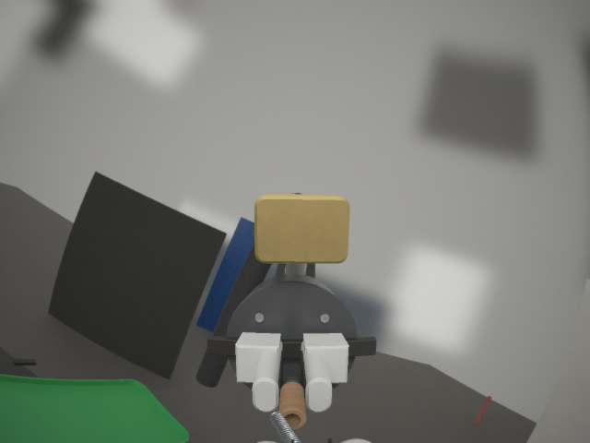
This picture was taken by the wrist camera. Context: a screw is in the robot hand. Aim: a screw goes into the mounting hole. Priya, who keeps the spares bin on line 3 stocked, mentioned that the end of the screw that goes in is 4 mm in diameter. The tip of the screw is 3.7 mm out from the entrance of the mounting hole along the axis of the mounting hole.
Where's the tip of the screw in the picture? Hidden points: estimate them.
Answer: (276, 417)

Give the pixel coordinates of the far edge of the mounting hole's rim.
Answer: (292, 426)

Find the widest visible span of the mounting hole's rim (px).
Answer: 17

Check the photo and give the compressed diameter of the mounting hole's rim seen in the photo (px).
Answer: 13

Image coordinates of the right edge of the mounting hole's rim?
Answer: (300, 420)

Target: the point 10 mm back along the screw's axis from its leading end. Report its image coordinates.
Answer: (287, 435)

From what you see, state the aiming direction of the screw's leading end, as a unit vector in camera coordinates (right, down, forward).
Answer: [-0.33, 0.13, 0.94]

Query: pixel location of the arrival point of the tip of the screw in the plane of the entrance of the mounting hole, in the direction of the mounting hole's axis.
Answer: (276, 410)

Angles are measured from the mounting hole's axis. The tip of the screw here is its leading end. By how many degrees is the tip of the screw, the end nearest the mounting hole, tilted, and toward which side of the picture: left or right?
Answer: 18° to the left

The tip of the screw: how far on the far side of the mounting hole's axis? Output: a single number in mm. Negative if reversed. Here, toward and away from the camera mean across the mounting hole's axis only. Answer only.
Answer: -3

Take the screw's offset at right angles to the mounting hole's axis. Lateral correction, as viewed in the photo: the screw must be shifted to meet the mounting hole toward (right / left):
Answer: Right

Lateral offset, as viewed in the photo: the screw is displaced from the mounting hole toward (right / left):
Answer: Left

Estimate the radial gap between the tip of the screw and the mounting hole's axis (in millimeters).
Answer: 6
